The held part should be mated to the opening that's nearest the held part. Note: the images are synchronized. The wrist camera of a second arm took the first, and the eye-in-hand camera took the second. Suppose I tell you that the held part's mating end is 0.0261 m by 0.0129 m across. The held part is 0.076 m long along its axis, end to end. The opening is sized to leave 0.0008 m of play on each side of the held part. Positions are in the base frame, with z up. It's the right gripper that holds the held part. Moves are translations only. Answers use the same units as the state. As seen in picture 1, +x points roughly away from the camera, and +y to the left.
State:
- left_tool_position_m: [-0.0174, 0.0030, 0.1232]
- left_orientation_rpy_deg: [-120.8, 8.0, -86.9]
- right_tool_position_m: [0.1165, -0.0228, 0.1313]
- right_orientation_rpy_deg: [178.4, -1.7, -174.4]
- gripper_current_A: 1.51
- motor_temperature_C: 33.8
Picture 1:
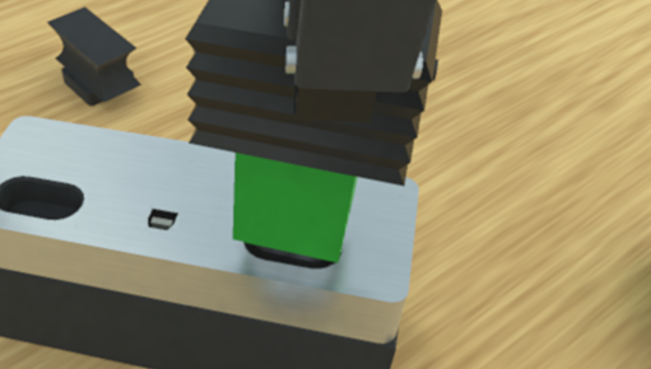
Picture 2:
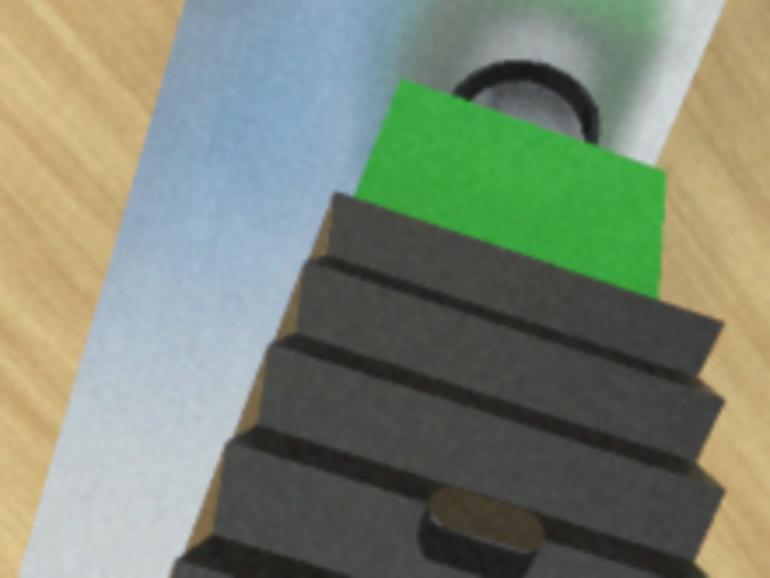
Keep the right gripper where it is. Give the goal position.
[0.1165, -0.0228, 0.1313]
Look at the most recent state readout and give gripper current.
1.51 A
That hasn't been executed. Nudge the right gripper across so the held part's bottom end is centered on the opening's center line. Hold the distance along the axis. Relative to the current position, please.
[-0.0001, -0.0001, 0.0000]
